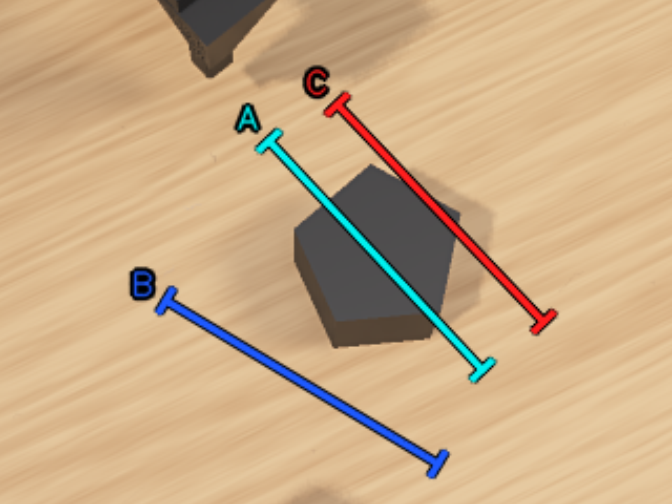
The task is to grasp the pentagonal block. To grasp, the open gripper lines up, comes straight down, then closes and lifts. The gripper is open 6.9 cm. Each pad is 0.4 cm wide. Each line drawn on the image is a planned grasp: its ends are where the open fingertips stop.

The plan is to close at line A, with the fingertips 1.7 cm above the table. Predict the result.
It's held firmly, and lifts cleanly.
